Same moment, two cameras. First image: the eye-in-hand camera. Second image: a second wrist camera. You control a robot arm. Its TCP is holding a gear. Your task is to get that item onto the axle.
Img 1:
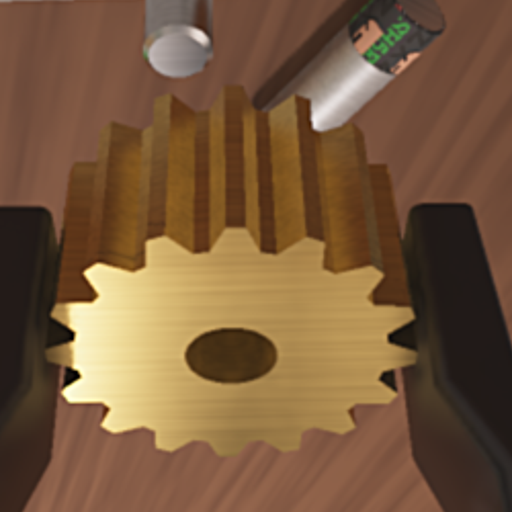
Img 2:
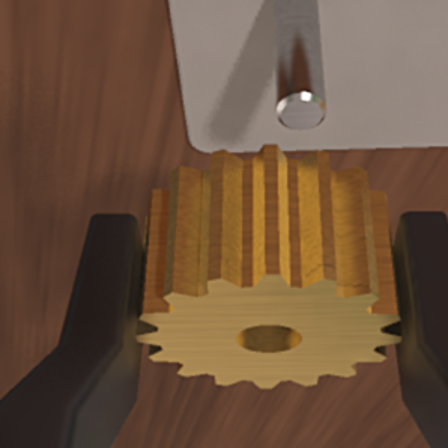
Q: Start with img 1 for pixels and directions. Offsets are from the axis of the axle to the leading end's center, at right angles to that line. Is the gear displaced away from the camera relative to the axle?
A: Yes
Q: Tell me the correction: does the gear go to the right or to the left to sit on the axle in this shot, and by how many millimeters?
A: To the left, 8 millimeters
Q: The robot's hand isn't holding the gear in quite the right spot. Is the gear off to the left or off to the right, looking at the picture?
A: It's off to the right.
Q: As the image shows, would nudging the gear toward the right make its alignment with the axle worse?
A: Yes
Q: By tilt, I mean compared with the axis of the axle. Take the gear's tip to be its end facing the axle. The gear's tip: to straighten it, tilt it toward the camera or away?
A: Toward, by 5.7°.
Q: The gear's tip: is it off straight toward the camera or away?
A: Away, by 5.7°.
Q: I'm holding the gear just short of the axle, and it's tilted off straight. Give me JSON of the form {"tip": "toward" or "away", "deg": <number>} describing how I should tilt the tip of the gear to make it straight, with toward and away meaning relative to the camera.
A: {"tip": "toward", "deg": 5.7}
